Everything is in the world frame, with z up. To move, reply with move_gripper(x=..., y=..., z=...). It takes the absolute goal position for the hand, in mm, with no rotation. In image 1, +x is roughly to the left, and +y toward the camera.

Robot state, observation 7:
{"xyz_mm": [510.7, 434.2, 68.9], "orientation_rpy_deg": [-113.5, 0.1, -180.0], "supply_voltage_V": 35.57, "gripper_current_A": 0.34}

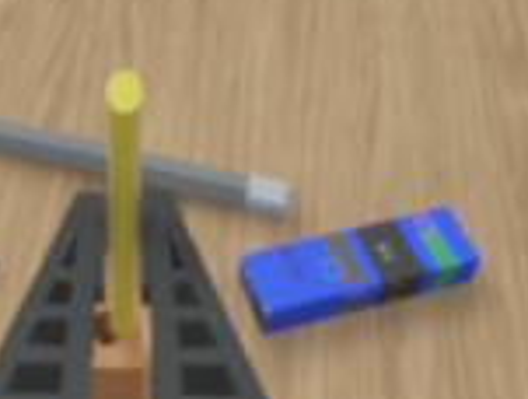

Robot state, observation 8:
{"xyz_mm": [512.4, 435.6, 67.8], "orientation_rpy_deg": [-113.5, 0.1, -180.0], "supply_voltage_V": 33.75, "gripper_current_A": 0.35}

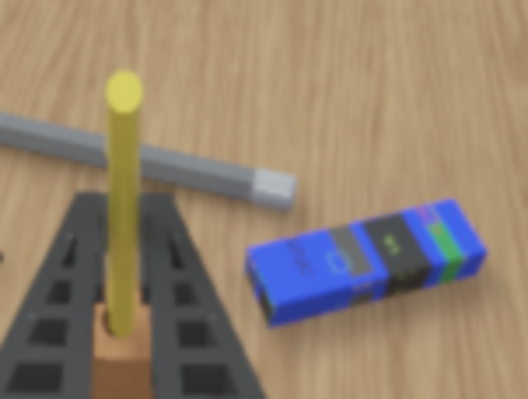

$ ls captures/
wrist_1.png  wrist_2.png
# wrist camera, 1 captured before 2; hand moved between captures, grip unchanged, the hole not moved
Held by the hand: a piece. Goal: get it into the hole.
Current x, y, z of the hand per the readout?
[512.4, 435.6, 67.8]

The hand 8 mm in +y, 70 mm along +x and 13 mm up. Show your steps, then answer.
Now at [512.4, 435.6, 67.8]
Move by [70.0, 8.0, 13.0]
x: 512.4 + 70.0 = 582.4
y: 435.6 + 8.0 = 443.6
z: 67.8 + 13.0 = 80.8
Answer: move_gripper(x=582.4, y=443.6, z=80.8)
